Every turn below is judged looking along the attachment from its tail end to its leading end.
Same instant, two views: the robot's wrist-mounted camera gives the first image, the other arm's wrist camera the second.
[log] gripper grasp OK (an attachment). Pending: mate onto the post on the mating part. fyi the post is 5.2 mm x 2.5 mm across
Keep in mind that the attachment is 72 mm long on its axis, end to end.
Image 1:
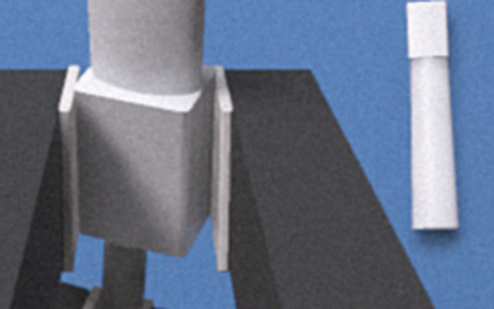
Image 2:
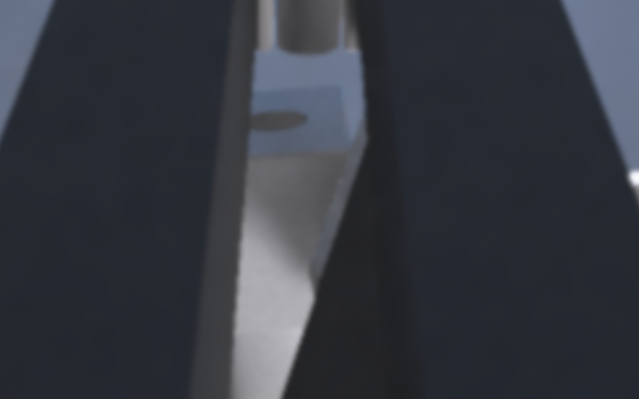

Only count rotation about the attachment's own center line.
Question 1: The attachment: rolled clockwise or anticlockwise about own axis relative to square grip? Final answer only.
clockwise
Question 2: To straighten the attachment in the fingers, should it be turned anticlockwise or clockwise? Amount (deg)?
anticlockwise, 21°
